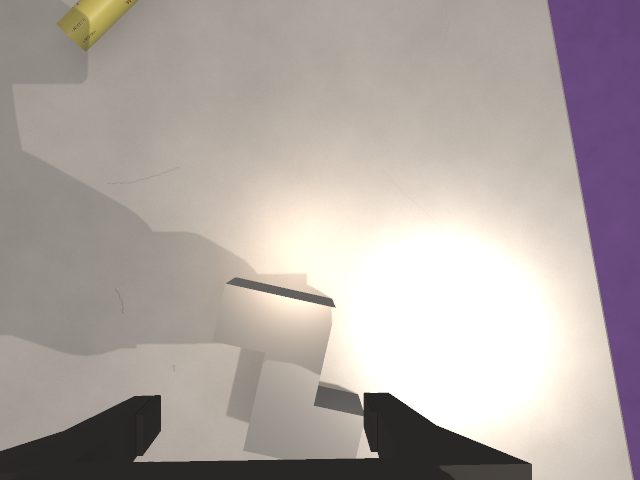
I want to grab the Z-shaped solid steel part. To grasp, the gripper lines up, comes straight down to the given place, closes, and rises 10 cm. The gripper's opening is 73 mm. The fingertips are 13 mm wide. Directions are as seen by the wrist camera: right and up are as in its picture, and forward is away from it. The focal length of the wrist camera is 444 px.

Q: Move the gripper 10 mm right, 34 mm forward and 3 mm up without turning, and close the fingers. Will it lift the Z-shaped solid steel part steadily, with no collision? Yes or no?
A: No

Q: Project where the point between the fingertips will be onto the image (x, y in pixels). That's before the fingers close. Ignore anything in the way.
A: [295, 375]

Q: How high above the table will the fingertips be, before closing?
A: 31 mm
